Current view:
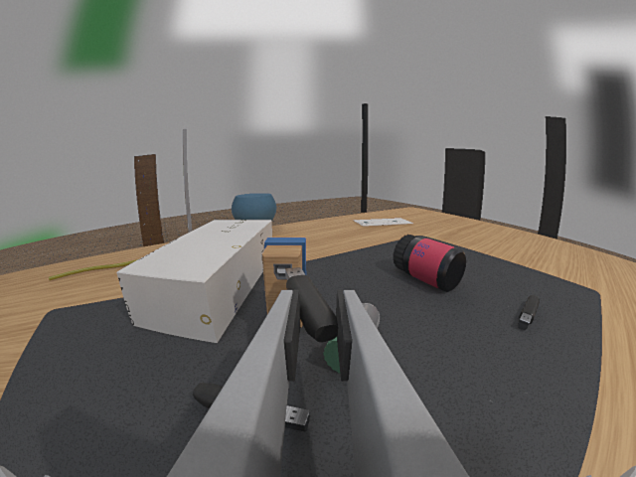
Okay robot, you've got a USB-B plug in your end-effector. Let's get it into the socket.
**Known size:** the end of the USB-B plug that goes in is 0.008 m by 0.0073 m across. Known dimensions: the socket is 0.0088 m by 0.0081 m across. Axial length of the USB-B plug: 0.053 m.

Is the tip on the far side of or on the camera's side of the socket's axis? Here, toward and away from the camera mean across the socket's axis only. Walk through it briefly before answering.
Tip at (292, 274), socket at (283, 271)
Gap along the axis ≈ 4.5 mm
Pushed straight in, it lands at (293, 270)
Its miss has a component of 3.8 px towards the camera
Scale that way ≈ 1.68 px/mm
Offset = 3.8 / 1.68 = 2.3 mm
So: camera's side

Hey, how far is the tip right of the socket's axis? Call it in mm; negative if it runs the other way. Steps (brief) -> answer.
Tip at (292, 274), socket at (283, 271)
Gap along the axis ≈ 4.5 mm
Pushed straight in, it lands at (293, 270)
Its miss has a component of 10.0 px right
Scale that way ≈ 1.85 px/mm
Offset = 10.0 / 1.85 = 5.4 mm
So: 5.4

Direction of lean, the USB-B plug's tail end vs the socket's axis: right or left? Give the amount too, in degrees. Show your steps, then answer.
Tip at (292, 274)
50 mm back along its center line: (324, 329)
If it were straight, that would be at (280, 331)
The difference has a component of 42.4 px right
At about 2.82 px/mm, that's 42.4 / 2.82 = 15.0 mm
Its tail end leans asin(15.0 / 50) = 17° that way, so its tip points left
So: 17° right
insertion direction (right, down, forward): [0.00, -0.27, 0.96]
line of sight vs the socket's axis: 25°
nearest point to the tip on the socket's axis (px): (281, 275)
